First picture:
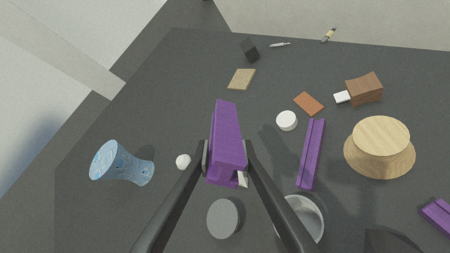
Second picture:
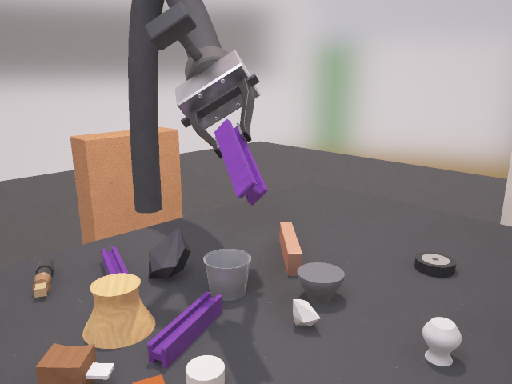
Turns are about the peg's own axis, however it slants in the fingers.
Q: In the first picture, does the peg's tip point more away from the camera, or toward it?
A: Away
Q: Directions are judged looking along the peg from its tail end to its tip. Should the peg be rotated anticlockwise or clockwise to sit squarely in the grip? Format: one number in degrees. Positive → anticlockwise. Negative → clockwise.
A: 17
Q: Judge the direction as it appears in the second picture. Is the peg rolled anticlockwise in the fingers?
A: Yes
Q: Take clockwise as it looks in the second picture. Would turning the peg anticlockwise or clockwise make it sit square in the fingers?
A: Clockwise
